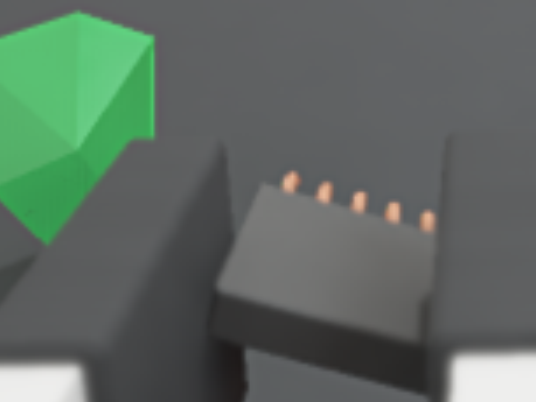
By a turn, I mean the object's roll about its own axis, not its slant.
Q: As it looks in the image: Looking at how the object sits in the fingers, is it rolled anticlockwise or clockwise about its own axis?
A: Clockwise
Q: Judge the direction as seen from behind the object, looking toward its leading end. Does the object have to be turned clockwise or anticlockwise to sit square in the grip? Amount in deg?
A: Anticlockwise, 19°
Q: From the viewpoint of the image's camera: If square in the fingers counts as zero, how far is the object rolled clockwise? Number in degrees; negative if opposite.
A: 19
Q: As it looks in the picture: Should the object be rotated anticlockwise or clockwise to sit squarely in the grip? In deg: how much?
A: Anticlockwise, 19°
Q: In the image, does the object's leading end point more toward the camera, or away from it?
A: Away
